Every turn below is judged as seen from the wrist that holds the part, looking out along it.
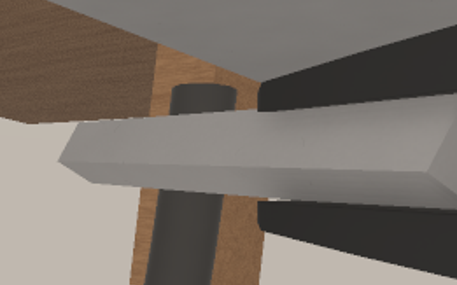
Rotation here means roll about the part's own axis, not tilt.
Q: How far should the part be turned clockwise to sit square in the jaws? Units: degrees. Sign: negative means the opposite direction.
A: -31.1
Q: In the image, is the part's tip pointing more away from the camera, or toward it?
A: Away
